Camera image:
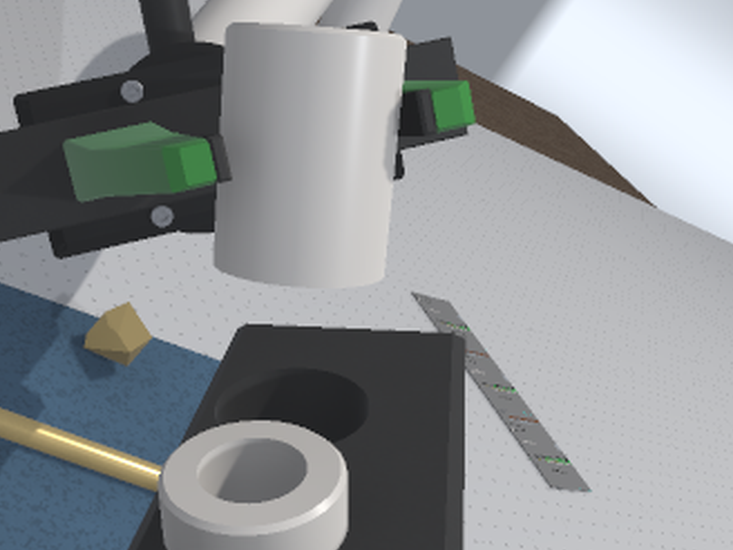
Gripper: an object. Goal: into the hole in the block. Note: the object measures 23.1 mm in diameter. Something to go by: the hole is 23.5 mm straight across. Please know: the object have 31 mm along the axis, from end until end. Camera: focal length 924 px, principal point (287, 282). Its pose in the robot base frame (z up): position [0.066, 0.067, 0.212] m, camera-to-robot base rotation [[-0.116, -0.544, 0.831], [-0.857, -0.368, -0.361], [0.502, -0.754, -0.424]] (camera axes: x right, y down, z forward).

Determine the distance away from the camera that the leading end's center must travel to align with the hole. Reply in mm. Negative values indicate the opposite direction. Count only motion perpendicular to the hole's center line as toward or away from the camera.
5.6

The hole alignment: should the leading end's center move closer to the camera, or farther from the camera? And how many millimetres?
farther, 5.6 mm

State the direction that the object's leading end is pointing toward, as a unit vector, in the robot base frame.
[-0.33, -0.38, -0.86]

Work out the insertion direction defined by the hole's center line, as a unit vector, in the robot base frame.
[-0.16, -0.52, -0.84]

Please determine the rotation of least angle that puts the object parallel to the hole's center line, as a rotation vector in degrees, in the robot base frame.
[-7, -8, 6]

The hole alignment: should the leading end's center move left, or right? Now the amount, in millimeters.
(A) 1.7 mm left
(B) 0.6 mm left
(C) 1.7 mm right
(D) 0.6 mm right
A

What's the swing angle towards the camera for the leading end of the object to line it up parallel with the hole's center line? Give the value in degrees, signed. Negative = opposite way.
-11

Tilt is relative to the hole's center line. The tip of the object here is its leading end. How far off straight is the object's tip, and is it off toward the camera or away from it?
11°, toward the camera
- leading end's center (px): (298, 267)
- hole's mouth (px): (292, 406)
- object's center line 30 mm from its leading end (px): (315, 37)
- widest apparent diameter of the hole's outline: 155 px
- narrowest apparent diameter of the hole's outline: 82 px
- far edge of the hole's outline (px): (291, 368)
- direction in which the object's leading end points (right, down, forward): [-0.07, 0.97, 0.23]
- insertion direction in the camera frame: [0.04, 0.91, 0.41]
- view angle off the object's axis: 78°
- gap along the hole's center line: 25.1 mm
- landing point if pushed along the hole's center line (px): (304, 426)
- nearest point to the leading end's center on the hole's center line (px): (285, 252)
